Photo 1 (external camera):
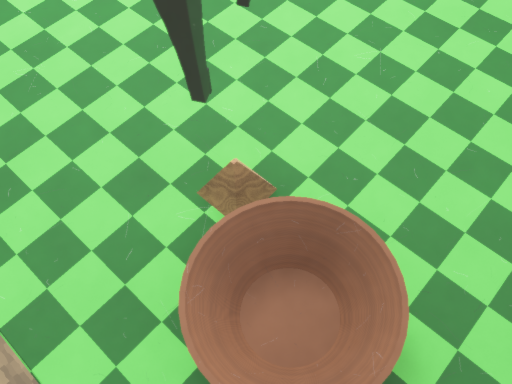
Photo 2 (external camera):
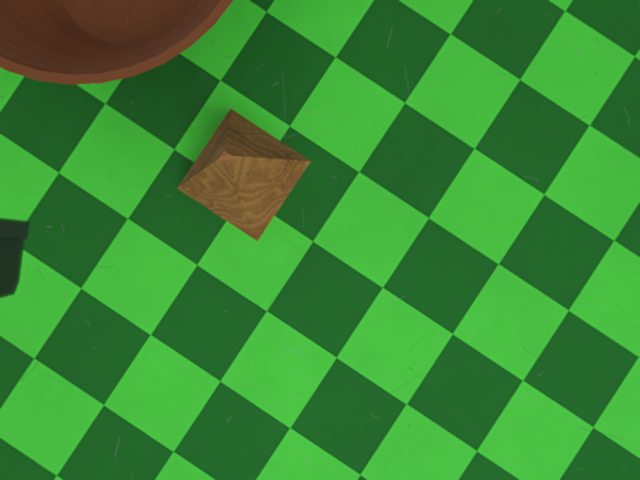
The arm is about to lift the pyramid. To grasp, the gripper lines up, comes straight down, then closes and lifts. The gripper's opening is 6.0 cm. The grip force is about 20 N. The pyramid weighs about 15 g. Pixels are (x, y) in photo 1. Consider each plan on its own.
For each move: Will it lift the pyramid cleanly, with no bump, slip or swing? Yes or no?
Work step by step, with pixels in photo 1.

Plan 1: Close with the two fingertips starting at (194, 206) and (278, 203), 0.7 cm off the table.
Way in: clear.
The fingers overlap it by 1.5 cm from their tips.
They meet a corner or a slope.
That's too steep for friction to hold.
Answer: No

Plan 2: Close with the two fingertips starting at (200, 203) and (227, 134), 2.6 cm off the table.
Way in: clear.
Between the pads: nothing. They close 0.1 cm to the side of it.
Answer: No
